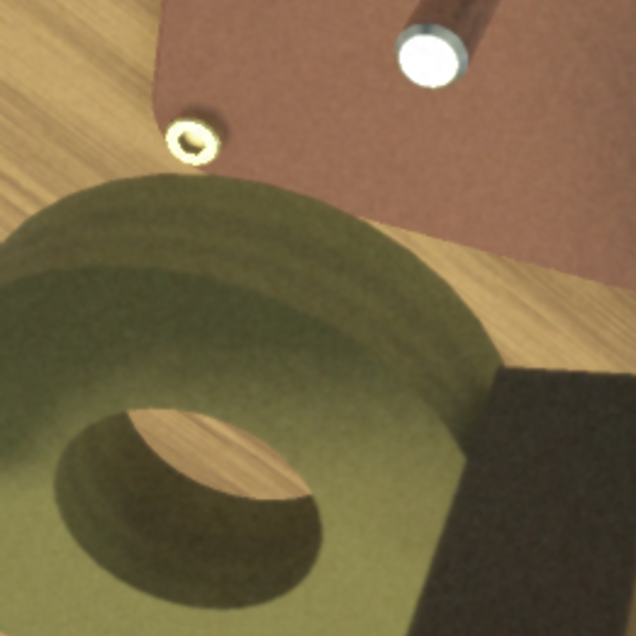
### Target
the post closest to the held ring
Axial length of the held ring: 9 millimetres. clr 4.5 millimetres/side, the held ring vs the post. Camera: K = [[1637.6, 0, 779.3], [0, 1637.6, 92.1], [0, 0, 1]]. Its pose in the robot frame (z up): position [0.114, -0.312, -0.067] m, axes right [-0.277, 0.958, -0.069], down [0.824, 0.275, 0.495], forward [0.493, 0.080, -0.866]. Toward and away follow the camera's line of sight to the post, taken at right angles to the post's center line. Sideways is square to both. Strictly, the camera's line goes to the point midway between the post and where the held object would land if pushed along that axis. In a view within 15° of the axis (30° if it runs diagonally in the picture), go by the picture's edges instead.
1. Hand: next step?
It's lined up and straight, so slide it straight on.
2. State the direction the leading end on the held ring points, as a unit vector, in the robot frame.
[0.00, 0.00, -1.00]
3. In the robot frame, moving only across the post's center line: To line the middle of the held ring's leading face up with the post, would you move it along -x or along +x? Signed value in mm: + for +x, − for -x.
0
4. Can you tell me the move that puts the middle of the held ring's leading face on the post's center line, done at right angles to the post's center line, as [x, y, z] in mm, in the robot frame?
[-0.1, 0.0, 0.0]
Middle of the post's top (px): (428, 61)
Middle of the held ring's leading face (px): (245, 406)
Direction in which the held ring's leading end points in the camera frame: [0.07, -0.49, 0.87]
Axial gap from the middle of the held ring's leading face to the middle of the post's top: 44 mm
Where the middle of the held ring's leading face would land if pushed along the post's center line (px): (428, 62)
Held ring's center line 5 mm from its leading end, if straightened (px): (215, 462)
